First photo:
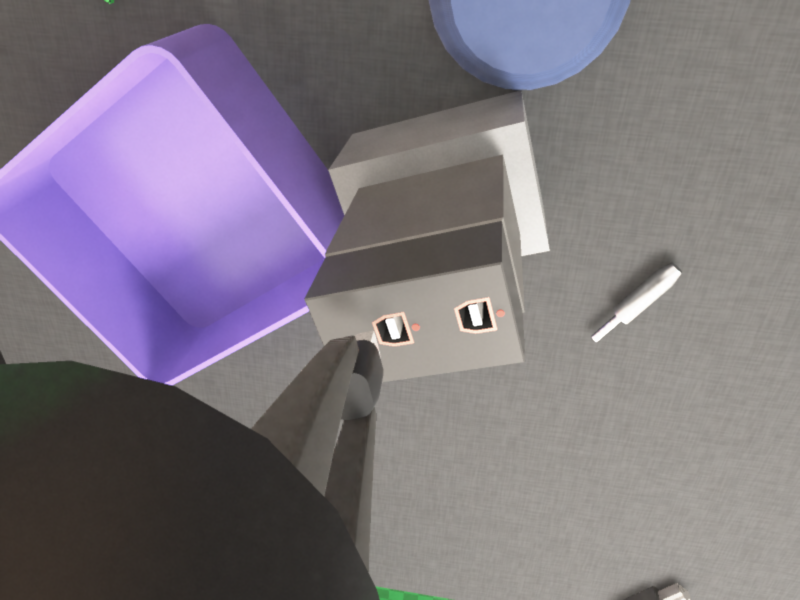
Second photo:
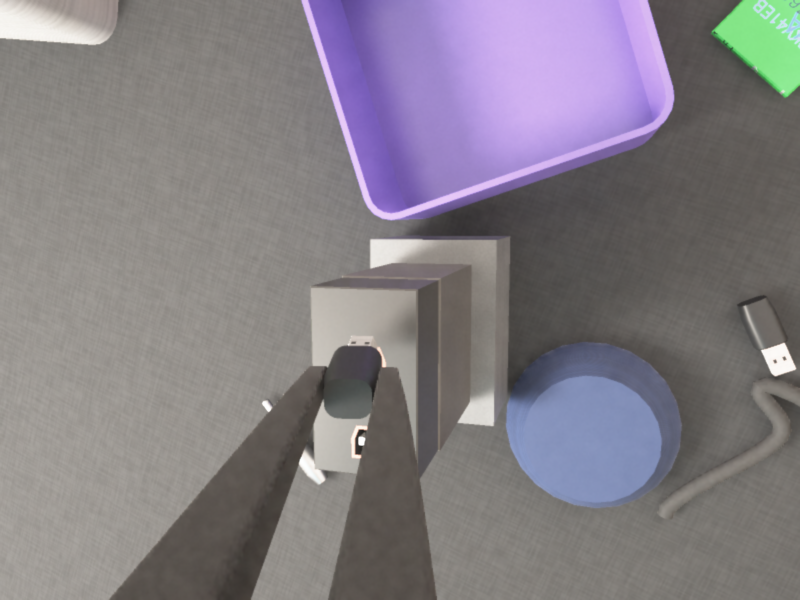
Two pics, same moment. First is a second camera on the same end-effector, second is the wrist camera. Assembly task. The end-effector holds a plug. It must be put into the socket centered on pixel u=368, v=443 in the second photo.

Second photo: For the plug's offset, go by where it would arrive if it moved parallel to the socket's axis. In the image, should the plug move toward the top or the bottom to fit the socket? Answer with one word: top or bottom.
bottom
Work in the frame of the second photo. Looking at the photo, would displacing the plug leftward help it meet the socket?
Yes
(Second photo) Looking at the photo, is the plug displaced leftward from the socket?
No
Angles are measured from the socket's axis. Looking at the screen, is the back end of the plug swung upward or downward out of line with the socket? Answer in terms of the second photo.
downward
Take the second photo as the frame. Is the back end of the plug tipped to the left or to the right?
right
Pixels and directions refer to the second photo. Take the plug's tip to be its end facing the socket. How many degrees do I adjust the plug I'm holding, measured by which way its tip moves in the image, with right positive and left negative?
13°
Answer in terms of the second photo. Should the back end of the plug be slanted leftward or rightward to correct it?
It should be slanted leftward.
